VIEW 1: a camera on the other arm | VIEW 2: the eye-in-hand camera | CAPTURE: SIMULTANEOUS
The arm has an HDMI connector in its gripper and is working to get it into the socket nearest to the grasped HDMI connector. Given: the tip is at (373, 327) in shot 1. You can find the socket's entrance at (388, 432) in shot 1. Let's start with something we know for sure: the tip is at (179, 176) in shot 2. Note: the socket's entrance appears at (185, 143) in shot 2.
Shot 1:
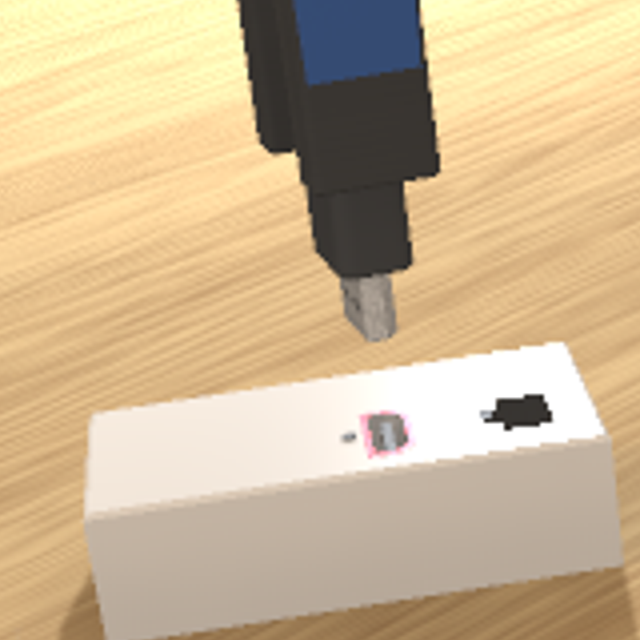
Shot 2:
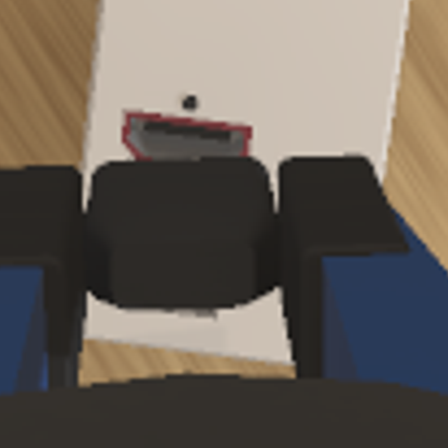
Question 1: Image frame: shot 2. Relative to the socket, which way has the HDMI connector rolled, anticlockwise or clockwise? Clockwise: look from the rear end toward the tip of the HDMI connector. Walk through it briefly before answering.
Across its tip, its midline runs from (119, 178) to (240, 174)
Matched to the socket, that would run from (119, 169) to (239, 182)
So it's rolled about 9° anticlockwise
So: anticlockwise
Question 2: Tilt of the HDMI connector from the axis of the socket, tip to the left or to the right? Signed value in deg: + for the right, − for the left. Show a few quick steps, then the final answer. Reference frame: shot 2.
Tip at (179, 176)
30 mm back along its center line: (182, 266)
If it were straight, that would be at (164, 263)
The difference has a component of 18.9 px to the right
At about 10.29 px/mm, that's 18.9 / 10.29 = 1.8 mm
Its rear end leans asin(1.8 / 30) = 3° that way, so its tip points to the left
So: -3
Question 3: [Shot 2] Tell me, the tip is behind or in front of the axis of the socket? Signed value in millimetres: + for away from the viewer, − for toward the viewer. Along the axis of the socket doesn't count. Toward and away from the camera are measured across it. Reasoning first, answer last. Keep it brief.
Shot 2: tip at (179, 176), socket at (185, 143)
Shot 1: tip at (373, 327), socket at (388, 432)
Let g be the gap along the axis, d the offset away from shot 2's camera, and s the offset to the right in shot 2
s ≈ 0.0 mm
In shot 2 it looks 3.9 mm out along the axis: 0.27 g + 0.96 d = 3.9
In shot 1 it looks 13.6 mm out along the axis: 0.93 g - 0.01 d + 0.36 s = 13.6
Solving: g = 14.6 mm, d = -0.1 mm
So: -0.1
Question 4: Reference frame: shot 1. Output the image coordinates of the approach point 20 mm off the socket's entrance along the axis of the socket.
(368, 288)
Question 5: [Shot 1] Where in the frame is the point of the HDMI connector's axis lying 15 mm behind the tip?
(357, 214)
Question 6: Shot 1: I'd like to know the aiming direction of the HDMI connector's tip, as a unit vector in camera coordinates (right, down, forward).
[0.12, 0.92, 0.36]
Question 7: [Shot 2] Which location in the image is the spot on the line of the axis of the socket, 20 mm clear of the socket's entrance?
(177, 190)
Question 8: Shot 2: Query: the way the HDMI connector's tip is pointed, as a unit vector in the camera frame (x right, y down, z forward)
[-0.02, -0.20, 0.98]
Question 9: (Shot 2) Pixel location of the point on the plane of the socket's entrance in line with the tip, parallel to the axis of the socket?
(185, 142)
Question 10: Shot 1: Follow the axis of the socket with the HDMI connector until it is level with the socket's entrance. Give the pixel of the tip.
(387, 432)
